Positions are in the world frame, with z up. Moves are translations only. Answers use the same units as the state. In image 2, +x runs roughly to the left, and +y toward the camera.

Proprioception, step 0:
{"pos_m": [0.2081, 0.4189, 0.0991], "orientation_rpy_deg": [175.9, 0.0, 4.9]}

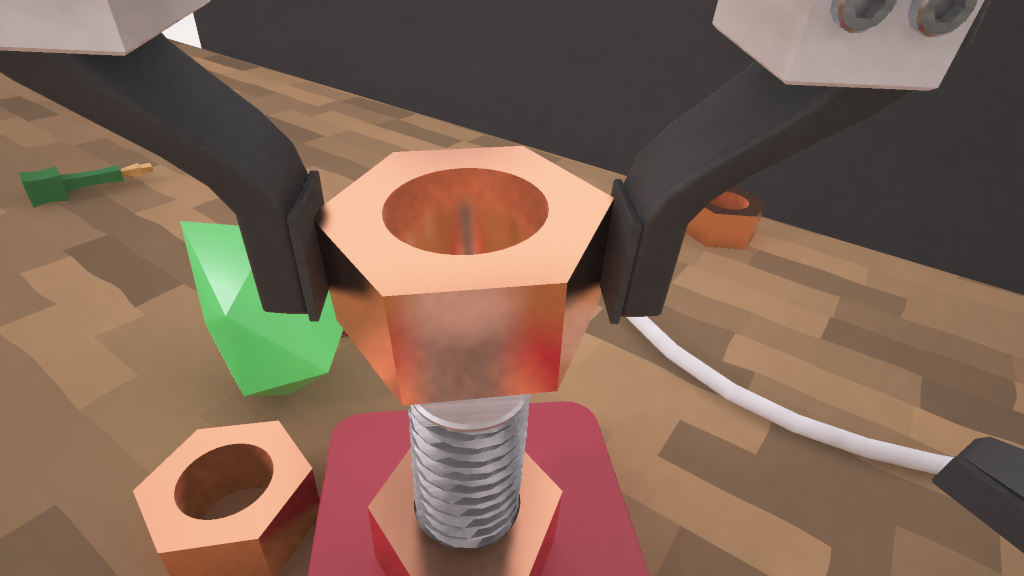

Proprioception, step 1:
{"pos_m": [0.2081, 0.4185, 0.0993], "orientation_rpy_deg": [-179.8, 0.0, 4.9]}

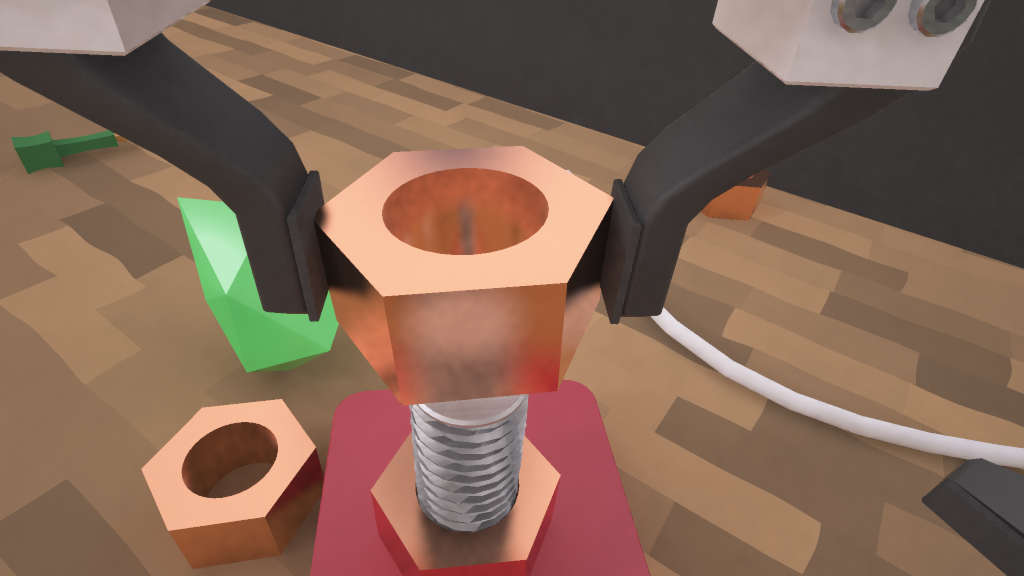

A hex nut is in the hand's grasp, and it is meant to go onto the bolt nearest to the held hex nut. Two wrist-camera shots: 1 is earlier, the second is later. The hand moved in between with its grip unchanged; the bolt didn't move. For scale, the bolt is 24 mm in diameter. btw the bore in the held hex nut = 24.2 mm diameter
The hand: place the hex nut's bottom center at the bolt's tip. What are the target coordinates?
[0.2084, 0.4163, 0.0812]
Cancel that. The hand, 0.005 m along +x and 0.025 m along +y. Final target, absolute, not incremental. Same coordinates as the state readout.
[0.2131, 0.4435, 0.0993]
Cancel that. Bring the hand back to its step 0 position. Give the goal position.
[0.2081, 0.4189, 0.0991]
